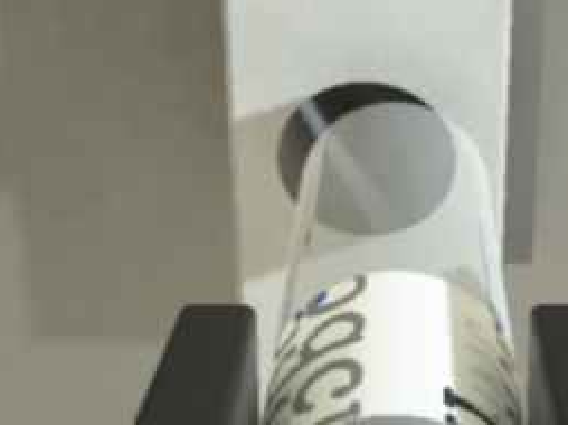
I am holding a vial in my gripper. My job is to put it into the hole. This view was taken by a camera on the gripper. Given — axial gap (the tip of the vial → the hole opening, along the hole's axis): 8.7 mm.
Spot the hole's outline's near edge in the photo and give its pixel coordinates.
(373,81)
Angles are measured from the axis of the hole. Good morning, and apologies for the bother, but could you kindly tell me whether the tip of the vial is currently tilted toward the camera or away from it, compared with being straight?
Away
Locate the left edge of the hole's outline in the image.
(276,152)
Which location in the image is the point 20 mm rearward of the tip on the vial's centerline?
(393,280)
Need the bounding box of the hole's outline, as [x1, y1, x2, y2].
[277, 81, 456, 235]
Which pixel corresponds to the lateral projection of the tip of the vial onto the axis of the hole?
(361,203)
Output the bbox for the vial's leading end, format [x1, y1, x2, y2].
[311, 108, 477, 259]
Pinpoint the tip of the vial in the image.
(394,185)
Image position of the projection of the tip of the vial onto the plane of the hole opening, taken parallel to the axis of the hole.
(397,143)
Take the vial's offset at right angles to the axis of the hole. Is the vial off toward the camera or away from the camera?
toward the camera
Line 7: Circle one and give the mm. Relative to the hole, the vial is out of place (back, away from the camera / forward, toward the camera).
Forward, toward the camera, 2.9 mm
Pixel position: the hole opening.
(366,160)
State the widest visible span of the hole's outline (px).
180 px
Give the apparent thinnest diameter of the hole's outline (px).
153 px
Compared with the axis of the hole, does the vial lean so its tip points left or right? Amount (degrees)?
left, 2 degrees
